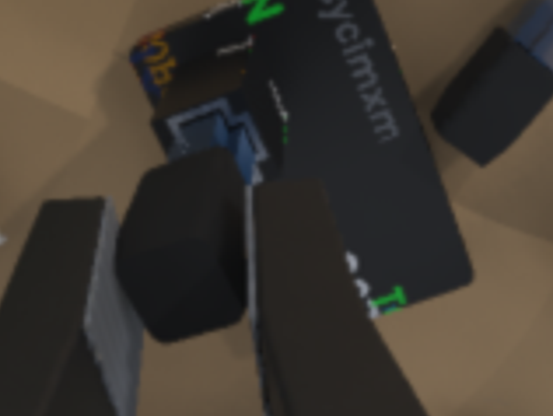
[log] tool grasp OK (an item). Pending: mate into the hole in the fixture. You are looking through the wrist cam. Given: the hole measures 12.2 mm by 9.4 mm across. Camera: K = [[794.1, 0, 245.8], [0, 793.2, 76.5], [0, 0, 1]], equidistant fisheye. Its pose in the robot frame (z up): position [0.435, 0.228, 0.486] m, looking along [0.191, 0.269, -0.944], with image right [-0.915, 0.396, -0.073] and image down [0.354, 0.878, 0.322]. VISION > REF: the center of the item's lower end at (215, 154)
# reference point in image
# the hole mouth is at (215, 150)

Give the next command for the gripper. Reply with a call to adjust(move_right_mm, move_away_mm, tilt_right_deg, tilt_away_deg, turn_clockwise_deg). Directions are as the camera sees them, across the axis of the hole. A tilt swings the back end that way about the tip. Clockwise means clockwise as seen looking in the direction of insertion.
adjust(-0.1, -0.1, 0, 0, 0)

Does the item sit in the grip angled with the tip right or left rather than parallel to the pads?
Right

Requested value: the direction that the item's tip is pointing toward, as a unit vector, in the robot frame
[0.00, 0.00, -1.00]

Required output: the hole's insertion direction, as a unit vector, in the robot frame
[0.00, 0.00, -1.00]

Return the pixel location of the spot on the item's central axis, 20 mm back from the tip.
(198, 219)

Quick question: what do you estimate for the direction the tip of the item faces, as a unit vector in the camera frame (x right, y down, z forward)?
[0.07, -0.32, 0.94]

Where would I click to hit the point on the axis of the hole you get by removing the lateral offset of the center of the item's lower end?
(214, 153)

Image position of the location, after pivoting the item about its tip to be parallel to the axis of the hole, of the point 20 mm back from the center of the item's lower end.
(197, 219)

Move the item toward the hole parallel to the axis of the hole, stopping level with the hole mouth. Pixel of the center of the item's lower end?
(215, 151)
